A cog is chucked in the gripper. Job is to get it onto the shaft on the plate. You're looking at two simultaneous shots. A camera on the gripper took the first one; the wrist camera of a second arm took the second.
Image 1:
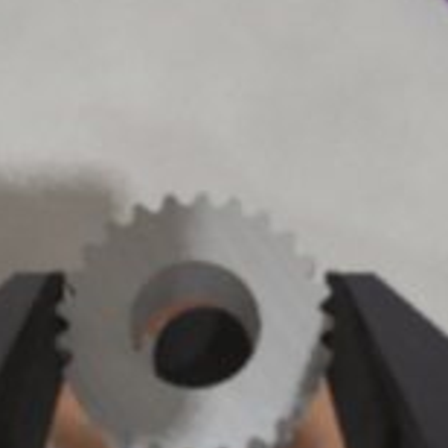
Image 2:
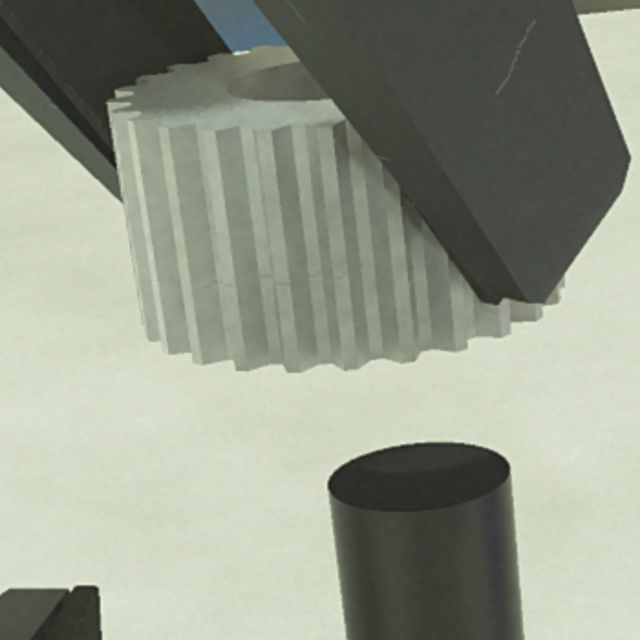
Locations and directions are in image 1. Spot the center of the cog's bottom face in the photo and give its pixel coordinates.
(194, 356)

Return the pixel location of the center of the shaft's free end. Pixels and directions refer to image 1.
(204, 356)

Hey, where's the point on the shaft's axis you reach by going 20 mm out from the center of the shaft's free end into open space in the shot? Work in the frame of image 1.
(206, 318)

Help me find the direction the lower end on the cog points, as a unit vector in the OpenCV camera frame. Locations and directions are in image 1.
[0.00, 0.27, 0.96]

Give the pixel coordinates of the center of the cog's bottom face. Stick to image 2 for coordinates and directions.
(353, 301)

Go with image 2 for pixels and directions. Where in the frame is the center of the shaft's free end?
(418, 475)

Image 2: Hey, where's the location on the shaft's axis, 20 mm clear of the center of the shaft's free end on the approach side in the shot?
(392, 214)

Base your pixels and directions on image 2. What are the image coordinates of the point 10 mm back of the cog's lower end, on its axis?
(338, 162)

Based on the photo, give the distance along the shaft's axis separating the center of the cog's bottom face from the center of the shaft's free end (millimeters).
14 mm

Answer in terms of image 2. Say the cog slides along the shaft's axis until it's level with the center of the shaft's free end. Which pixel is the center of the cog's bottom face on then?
(374, 486)

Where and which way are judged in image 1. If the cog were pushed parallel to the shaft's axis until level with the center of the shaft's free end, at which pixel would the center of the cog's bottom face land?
(194, 381)

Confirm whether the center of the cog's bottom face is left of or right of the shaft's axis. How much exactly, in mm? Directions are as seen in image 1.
Left, 1 mm

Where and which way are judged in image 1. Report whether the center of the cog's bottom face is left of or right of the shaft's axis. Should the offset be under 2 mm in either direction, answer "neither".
neither

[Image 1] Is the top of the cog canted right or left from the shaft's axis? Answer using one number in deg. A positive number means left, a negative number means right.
0

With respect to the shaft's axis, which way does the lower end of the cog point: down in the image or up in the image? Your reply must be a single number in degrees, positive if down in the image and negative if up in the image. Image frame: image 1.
0

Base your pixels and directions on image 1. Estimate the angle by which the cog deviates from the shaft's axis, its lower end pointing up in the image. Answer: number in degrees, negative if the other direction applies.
0

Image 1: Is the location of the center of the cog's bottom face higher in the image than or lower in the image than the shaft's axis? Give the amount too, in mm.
Lower, 3 mm

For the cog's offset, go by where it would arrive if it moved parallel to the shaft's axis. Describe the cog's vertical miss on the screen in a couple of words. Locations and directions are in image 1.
Too far down
